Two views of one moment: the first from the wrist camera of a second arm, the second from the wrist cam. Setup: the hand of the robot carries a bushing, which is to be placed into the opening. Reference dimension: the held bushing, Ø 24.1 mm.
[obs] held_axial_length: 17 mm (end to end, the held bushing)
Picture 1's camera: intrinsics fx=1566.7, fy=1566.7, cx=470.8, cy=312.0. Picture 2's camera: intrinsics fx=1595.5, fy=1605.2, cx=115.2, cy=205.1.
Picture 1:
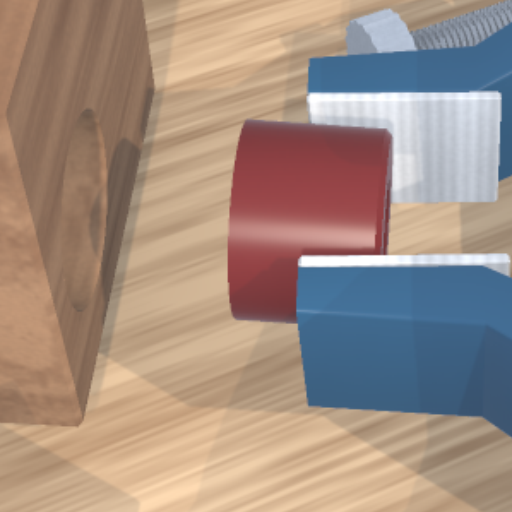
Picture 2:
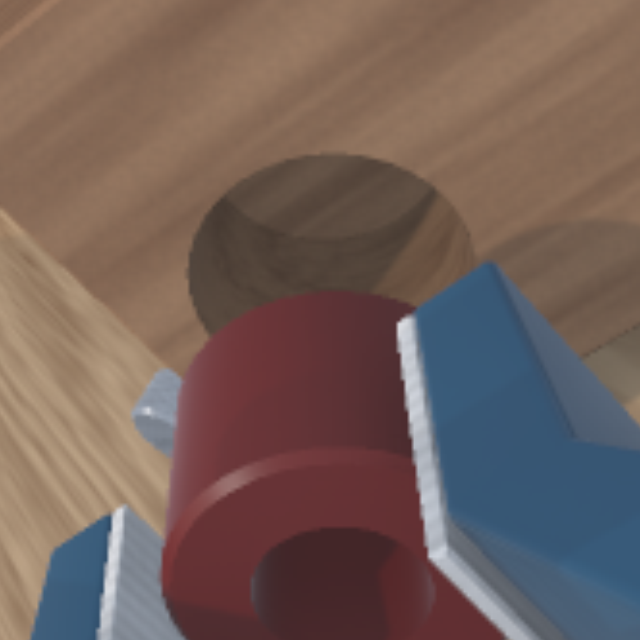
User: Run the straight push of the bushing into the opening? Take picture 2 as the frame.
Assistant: Yes. It's lined up and straight, so push it straight in.
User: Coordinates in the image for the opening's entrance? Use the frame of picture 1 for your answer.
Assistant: [85, 210]
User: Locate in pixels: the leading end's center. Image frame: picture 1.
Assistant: [242, 219]
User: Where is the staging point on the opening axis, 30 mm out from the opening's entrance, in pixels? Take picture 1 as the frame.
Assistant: [336, 225]
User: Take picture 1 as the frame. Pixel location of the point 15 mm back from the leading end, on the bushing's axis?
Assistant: [367, 228]
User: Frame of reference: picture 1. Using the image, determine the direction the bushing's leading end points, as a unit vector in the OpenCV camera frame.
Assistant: [-1.00, -0.07, -0.02]
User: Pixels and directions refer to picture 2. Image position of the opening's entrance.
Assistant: [330, 277]
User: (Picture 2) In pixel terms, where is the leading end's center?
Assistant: [336, 422]
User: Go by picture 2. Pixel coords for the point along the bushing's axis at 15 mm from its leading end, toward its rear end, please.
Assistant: [340, 569]
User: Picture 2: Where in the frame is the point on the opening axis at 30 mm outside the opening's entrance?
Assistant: [340, 528]
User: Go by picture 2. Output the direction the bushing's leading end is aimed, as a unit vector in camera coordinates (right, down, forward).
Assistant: [0.10, -0.54, 0.83]
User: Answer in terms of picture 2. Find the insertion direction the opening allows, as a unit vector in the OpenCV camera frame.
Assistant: [0.09, -0.54, 0.84]
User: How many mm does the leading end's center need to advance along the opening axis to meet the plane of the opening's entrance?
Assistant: 18.8 mm
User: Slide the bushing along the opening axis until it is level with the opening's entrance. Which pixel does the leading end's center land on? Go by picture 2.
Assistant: [330, 277]
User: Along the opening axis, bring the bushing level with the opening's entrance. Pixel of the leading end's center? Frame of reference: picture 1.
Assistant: [85, 210]
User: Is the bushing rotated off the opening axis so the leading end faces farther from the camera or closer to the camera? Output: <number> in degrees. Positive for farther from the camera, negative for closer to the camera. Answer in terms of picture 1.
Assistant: 0
